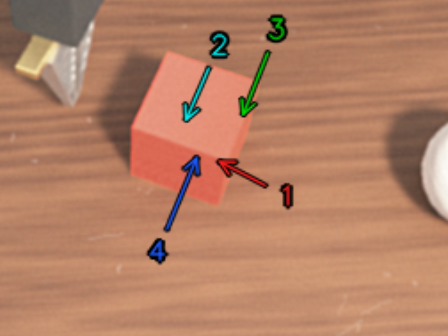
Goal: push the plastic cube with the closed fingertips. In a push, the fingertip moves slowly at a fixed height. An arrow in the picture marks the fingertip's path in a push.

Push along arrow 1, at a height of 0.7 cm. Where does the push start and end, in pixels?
From [265, 185] to [219, 161]

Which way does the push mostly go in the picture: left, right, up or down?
left

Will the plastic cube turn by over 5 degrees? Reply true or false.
false
